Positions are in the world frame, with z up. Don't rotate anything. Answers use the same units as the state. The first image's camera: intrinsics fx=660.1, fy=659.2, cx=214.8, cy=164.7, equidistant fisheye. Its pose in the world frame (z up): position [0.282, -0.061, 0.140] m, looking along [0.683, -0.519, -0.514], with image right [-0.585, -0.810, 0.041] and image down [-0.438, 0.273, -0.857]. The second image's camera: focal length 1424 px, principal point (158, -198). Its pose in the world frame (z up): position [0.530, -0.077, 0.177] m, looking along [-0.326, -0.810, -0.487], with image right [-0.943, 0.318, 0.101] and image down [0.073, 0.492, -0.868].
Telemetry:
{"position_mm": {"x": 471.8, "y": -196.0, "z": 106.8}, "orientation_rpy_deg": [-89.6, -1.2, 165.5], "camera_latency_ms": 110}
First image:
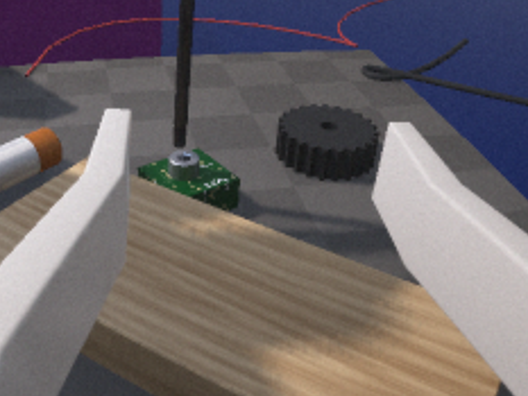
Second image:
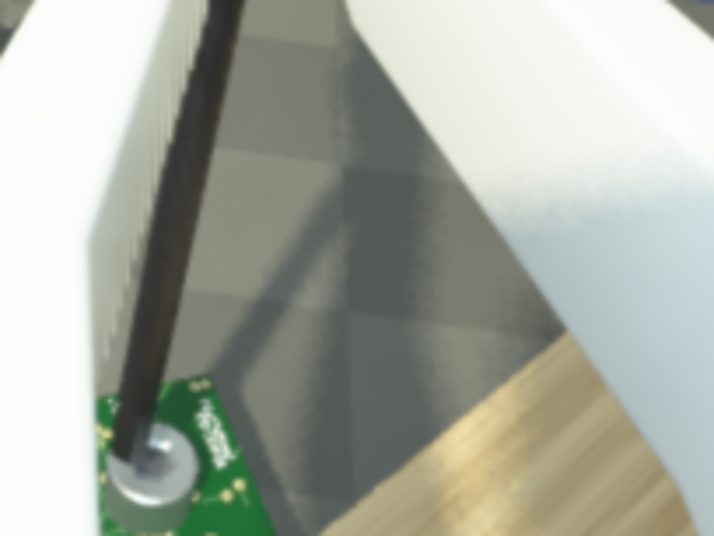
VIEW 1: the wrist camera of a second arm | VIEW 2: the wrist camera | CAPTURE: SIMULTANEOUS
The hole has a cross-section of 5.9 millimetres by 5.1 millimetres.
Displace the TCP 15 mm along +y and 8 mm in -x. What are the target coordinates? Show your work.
Now at {"x": 471.8, "y": -196.0, "z": 106.8}
Move by {"x": -8.0, "y": 15.0, "z": 0.0}
x: 471.8 - 8.0 = 463.8
y: -196.0 + 15.0 = -181.0
z: 106.8 + 0.0 = 106.8
=> {"x": 463.8, "y": -181.0, "z": 106.8}
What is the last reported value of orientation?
[-89.6, -1.2, 165.5]
